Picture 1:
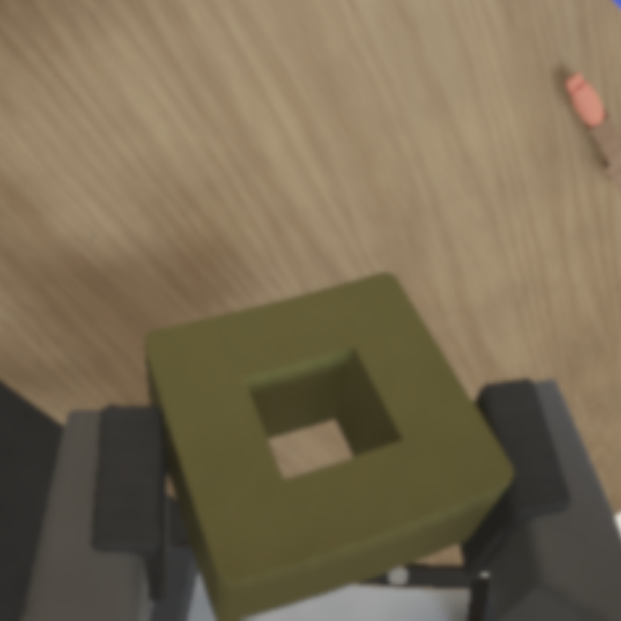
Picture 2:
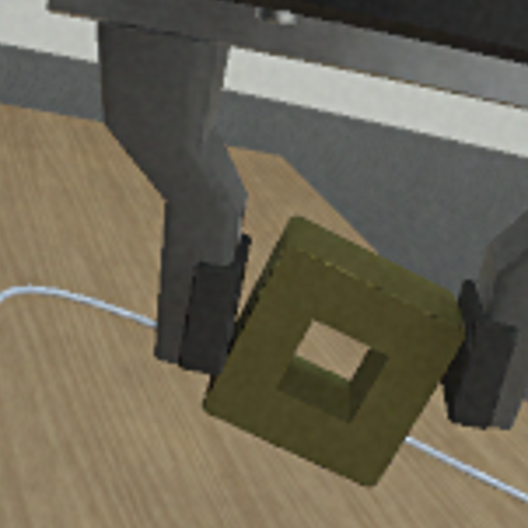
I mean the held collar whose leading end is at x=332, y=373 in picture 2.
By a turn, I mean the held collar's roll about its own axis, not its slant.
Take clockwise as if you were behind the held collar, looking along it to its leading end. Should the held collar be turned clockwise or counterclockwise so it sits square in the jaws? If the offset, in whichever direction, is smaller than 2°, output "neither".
clockwise
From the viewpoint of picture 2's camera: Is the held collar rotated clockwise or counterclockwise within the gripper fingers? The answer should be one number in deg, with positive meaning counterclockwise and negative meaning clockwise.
-15.2
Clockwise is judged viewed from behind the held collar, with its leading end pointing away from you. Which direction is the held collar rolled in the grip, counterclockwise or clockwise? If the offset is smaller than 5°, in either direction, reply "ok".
counterclockwise
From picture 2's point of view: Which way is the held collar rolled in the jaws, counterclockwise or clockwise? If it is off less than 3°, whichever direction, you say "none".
clockwise
